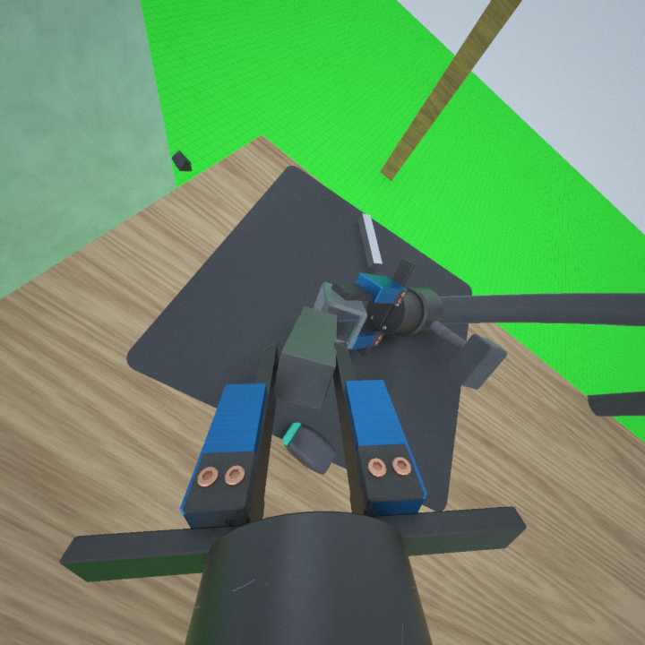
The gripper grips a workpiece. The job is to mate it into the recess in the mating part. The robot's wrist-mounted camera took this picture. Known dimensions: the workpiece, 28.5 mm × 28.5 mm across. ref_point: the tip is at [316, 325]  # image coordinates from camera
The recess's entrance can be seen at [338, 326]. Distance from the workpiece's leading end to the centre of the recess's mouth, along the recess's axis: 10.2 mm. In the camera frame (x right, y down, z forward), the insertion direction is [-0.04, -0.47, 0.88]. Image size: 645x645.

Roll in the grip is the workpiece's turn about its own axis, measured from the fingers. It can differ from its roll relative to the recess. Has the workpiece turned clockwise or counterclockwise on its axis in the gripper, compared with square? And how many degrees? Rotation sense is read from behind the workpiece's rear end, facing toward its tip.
Clockwise, 15 deg
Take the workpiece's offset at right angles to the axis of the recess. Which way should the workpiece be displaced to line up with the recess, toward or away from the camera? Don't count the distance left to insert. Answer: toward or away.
away
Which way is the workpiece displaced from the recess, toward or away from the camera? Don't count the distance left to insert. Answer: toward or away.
toward
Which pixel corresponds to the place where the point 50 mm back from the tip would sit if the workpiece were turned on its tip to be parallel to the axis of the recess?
[317, 360]
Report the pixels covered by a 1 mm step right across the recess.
1.1
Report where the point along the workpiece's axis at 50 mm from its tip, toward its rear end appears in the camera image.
[310, 350]
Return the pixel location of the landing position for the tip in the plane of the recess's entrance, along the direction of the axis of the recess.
[316, 320]
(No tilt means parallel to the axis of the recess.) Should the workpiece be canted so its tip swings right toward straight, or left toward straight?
Left
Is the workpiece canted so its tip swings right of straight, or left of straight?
Right
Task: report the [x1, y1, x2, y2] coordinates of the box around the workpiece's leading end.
[297, 306, 335, 343]
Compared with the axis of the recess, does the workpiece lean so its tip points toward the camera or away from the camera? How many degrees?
Away, 10 deg
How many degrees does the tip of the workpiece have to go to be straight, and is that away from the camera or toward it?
10°, toward the camera
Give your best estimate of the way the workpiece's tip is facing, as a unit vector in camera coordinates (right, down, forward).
[0.06, -0.32, 0.94]
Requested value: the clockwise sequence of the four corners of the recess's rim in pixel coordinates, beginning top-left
[329, 307], [359, 317], [347, 343], [318, 334]
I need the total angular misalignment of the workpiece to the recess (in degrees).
11 deg
